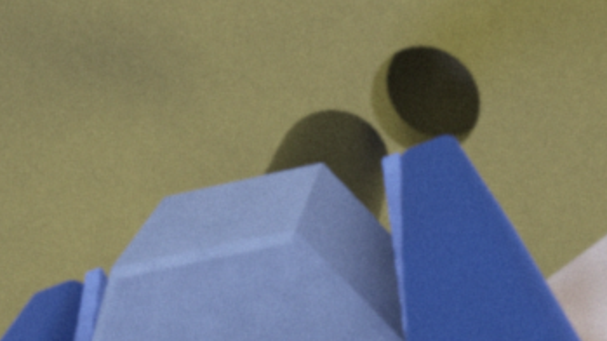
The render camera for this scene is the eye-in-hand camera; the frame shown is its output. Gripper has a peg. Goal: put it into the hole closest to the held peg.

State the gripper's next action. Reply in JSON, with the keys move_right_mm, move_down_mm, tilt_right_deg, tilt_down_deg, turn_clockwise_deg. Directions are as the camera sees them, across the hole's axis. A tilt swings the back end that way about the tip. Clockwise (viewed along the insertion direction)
{"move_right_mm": 3.0, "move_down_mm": -0.6, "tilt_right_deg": -14, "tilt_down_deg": 6, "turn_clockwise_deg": 0}
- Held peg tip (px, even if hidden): (334, 162)
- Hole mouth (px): (424, 100)
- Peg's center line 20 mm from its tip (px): (309, 228)
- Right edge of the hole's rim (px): (480, 106)
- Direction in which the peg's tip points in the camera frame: [0.13, -0.20, 0.97]
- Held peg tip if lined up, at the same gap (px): (368, 160)
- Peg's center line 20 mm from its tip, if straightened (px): (245, 250)
